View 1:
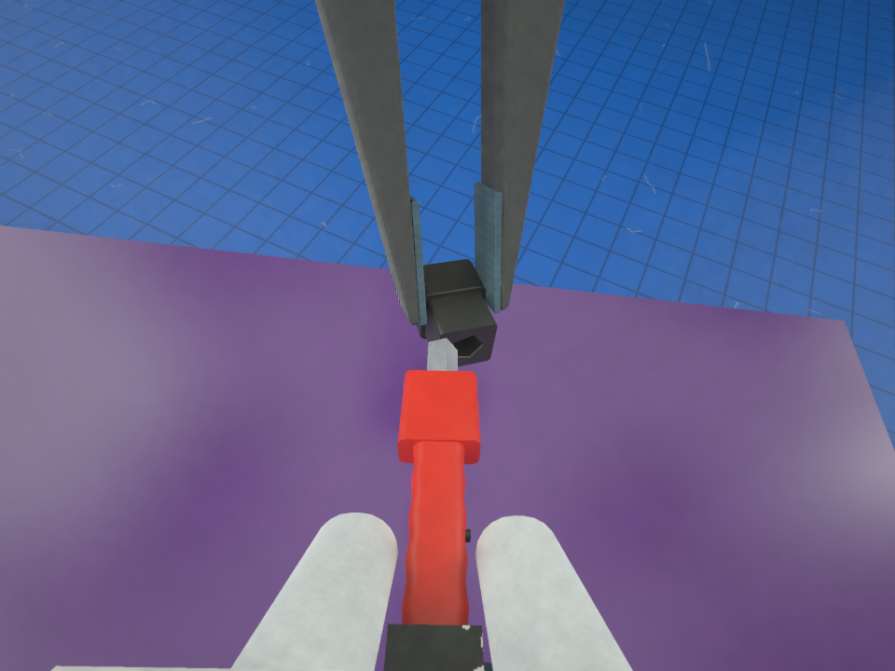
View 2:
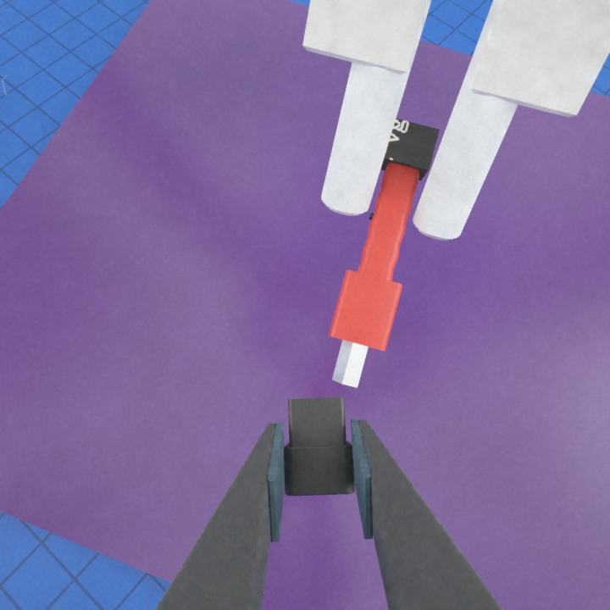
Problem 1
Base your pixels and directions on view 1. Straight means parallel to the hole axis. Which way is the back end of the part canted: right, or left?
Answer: It's canted left.
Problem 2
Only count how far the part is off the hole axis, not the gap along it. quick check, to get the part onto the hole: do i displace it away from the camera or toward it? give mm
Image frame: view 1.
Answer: away from the camera, 8 mm
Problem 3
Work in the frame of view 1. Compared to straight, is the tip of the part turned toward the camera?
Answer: No
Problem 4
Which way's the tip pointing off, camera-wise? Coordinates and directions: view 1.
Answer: Away from the camera.
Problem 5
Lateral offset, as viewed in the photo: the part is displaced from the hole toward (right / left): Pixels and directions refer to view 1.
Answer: Left
